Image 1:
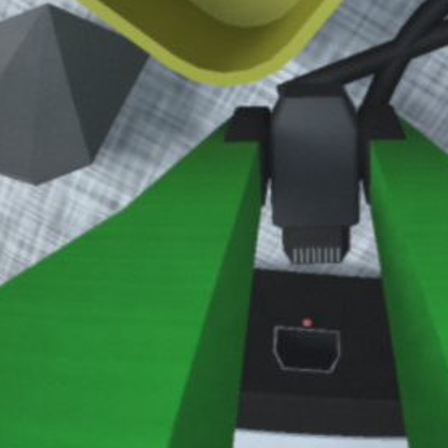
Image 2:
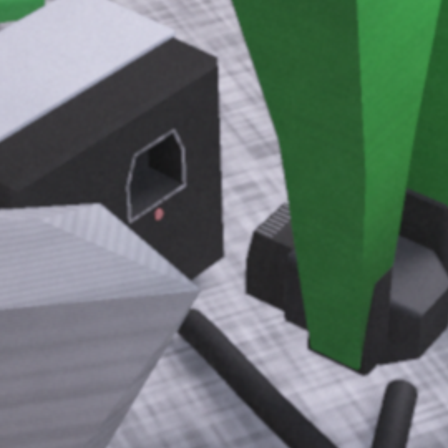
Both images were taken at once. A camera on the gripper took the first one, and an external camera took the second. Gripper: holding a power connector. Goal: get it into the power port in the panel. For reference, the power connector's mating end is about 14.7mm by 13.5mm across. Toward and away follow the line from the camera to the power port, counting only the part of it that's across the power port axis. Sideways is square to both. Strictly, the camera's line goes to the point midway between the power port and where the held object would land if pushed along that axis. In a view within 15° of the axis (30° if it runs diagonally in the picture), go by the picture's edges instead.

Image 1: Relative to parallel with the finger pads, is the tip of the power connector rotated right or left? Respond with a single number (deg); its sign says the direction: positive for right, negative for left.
0.0
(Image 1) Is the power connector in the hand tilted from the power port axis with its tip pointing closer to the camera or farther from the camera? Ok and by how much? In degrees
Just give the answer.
2.6° closer
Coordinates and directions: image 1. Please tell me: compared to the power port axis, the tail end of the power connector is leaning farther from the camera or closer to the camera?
farther
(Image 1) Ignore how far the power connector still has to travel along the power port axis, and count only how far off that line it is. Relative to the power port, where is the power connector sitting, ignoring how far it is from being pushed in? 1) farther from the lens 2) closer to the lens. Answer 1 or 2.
1
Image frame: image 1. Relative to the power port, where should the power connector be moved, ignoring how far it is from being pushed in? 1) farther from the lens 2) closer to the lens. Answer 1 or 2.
2
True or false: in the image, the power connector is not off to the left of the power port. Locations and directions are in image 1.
False
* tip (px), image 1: [316, 247]
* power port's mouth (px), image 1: [307, 349]
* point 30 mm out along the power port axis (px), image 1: [320, 248]
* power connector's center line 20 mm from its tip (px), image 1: [315, 164]
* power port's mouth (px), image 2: [155, 173]
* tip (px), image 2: [266, 244]
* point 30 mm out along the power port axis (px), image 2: [274, 234]
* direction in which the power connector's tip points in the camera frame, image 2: [-0.81, -0.32, 0.49]
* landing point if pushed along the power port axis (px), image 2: [158, 188]
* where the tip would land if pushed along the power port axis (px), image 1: [304, 338]
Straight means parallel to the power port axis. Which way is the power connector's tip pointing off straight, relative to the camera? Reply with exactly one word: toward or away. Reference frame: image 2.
toward
